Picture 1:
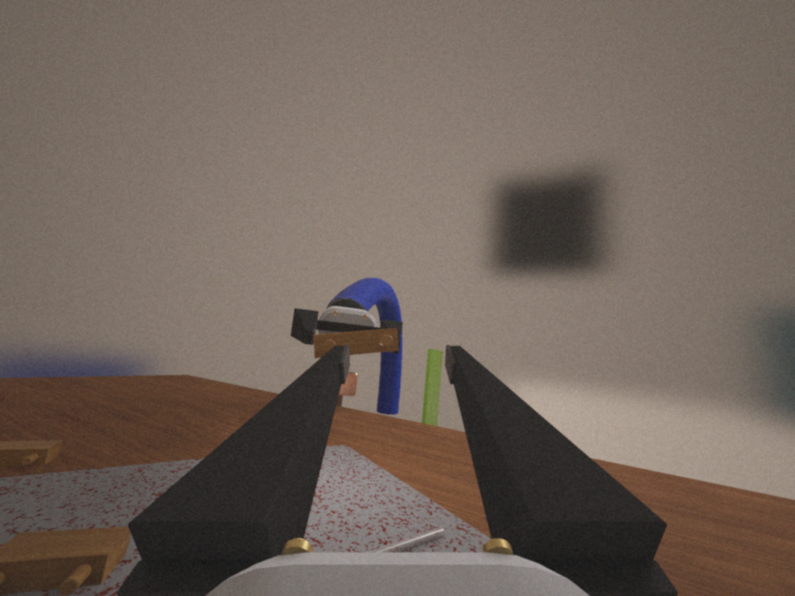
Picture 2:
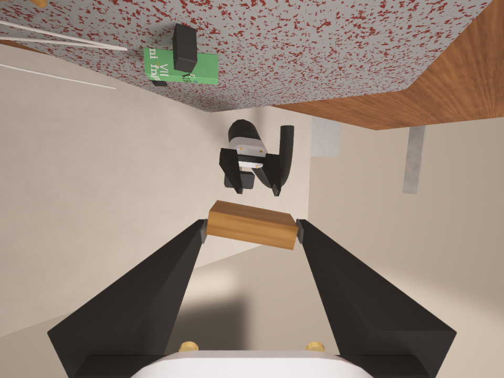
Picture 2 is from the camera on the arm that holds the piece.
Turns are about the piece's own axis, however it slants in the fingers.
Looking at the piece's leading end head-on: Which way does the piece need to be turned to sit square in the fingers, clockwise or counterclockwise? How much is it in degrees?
11° clockwise

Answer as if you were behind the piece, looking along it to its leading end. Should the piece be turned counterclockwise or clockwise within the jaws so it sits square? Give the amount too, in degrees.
11° counterclockwise
